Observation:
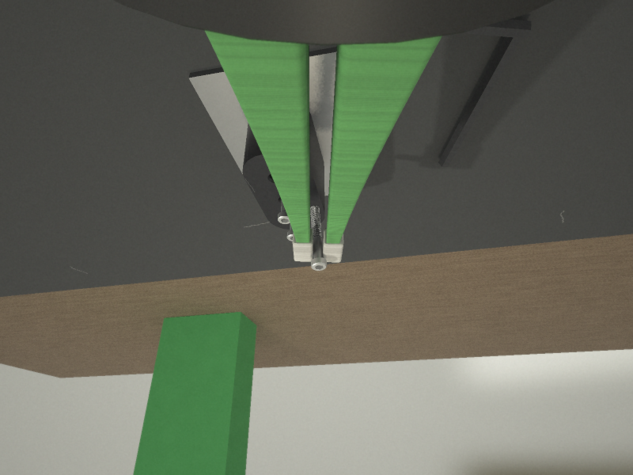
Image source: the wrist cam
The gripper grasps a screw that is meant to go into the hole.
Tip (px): [314, 208]
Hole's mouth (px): [275, 178]
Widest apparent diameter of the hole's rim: 13 px
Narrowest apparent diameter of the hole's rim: 8 px
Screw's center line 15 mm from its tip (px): [316, 237]
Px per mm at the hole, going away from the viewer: 1.6
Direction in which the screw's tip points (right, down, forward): [-0.06, -0.83, 0.55]
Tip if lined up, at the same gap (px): [275, 187]
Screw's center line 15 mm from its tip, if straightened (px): [314, 238]
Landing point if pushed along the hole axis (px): [314, 200]
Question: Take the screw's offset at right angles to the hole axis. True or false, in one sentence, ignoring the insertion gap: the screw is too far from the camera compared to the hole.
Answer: True, it is too far from the camera.
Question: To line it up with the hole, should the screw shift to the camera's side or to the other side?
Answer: the camera's side
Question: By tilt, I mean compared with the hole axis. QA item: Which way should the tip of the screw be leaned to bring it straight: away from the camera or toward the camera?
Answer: The tip should be leaned 4° toward the camera.
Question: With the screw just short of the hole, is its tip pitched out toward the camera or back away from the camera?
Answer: Back away from the camera
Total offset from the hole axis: 21.7 mm
